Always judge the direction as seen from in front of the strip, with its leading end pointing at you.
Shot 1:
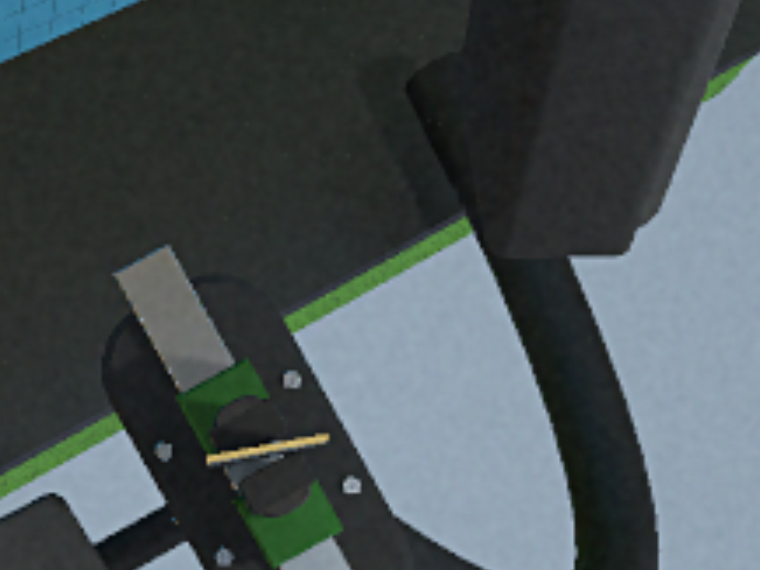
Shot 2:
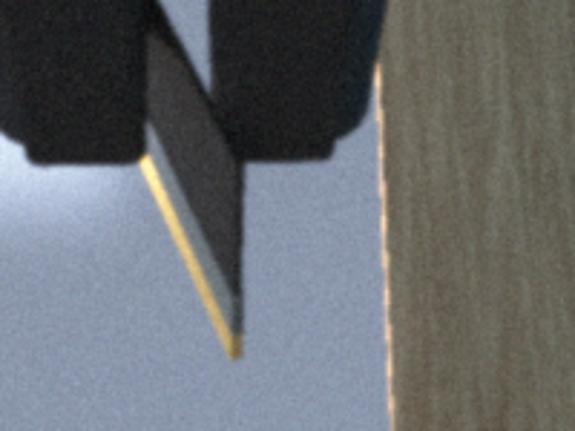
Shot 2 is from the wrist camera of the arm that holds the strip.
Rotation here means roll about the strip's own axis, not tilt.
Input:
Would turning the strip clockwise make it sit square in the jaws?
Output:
no
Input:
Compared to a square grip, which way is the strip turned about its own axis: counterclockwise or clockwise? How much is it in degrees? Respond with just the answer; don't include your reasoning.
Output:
18.8 deg clockwise
